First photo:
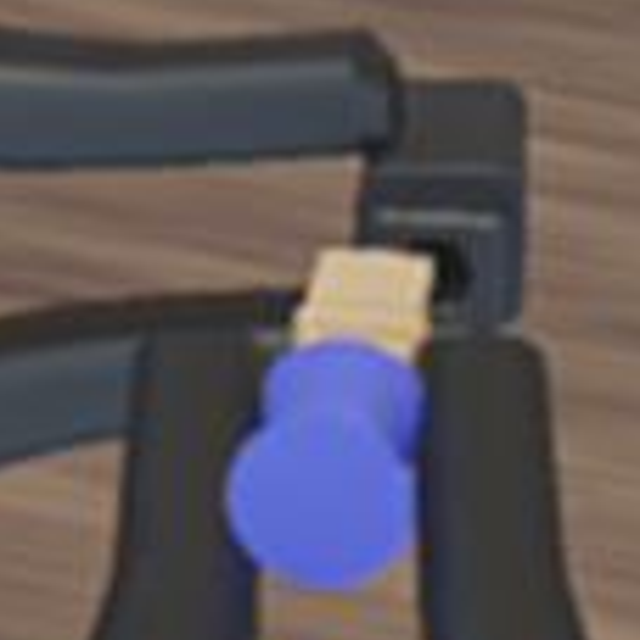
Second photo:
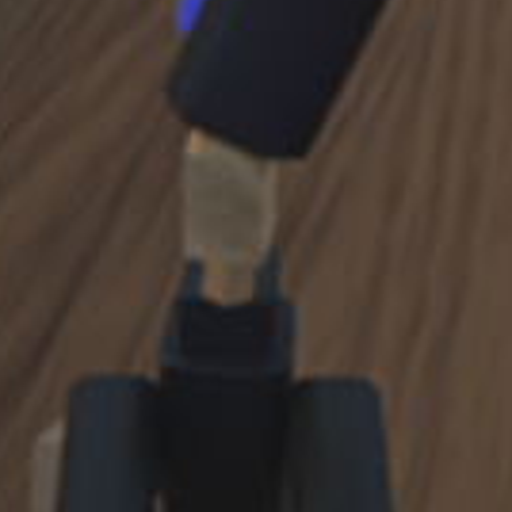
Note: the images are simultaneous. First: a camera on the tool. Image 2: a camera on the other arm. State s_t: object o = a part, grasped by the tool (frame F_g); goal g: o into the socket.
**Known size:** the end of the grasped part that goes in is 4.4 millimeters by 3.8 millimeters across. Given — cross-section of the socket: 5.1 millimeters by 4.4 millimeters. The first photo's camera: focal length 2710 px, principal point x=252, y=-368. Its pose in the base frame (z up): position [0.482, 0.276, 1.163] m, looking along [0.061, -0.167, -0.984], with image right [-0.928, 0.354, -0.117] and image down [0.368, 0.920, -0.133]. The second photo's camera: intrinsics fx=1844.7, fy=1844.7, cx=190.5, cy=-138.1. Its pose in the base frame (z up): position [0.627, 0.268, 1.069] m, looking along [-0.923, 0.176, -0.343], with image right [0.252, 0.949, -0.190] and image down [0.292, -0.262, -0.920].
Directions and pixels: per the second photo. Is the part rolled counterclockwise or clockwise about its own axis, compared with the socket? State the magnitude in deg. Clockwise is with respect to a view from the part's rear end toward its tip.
3 degrees clockwise

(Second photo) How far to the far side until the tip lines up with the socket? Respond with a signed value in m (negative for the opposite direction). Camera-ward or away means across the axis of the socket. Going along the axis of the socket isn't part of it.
0.004

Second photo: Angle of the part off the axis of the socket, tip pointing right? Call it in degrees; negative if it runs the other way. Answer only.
0
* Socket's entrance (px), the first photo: x=437, y=274
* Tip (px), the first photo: x=380, y=279
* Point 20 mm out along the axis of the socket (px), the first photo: x=425, y=380
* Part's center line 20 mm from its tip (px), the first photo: x=351, y=385
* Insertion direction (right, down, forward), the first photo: [0.10, -0.06, 0.99]
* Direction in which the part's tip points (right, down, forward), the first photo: [0.13, -0.07, 0.99]
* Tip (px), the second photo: x=229, y=290
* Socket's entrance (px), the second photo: x=229, y=267
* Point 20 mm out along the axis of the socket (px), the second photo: x=233, y=49
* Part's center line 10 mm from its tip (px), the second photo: x=231, y=184
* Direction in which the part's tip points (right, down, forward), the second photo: [-0.01, 0.92, 0.38]
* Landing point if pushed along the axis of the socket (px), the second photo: x=229, y=292
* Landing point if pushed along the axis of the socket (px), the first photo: x=380, y=278
